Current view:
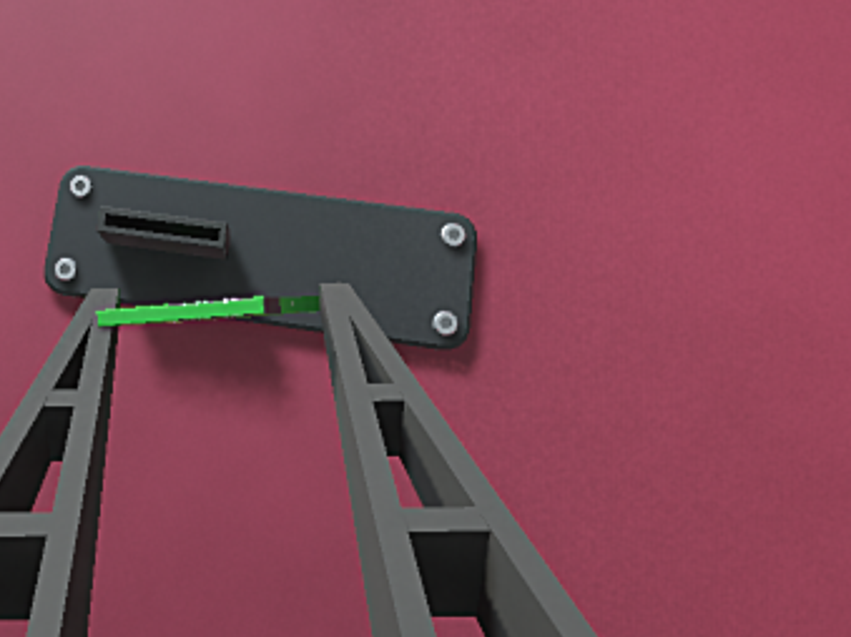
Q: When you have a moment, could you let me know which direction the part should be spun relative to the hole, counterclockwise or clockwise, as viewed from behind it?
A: Clockwise
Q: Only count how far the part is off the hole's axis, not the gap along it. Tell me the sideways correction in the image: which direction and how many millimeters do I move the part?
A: Left, 20.9 mm
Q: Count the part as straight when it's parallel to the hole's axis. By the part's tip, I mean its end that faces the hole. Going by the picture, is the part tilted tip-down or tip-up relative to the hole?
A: tip-up
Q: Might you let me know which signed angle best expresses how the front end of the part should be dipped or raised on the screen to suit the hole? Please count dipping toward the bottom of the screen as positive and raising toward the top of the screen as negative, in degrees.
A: +6°
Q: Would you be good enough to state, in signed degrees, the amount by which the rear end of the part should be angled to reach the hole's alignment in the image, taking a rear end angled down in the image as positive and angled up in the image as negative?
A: -6°
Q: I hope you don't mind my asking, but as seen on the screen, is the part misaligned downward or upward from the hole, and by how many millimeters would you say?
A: Downward, 21.9 mm
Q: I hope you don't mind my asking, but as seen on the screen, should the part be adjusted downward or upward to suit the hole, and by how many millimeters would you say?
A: Upward, 21.9 mm
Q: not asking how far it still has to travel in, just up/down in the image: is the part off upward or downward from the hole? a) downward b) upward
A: a
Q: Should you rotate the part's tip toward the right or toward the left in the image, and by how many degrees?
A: Toward the left, 21°
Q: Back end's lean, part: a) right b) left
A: b
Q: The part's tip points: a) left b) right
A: b
